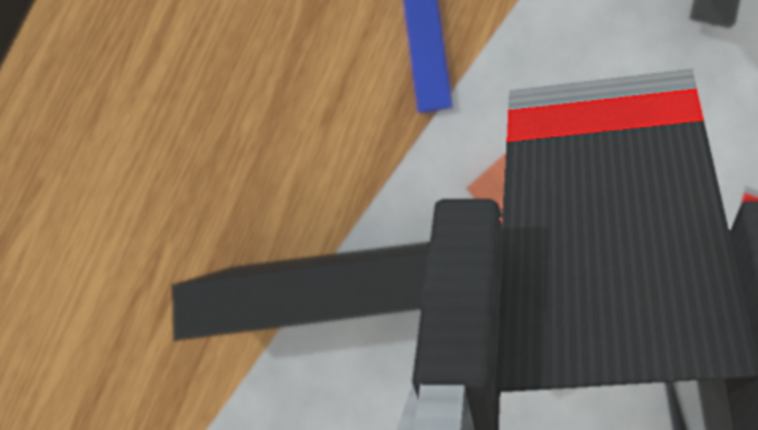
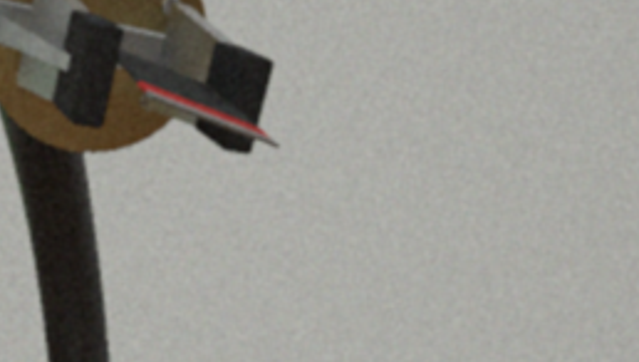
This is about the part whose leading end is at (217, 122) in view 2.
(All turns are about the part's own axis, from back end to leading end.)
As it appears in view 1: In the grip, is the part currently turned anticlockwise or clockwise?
anticlockwise
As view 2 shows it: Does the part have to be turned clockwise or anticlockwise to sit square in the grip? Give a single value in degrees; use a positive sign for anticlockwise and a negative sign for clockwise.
10
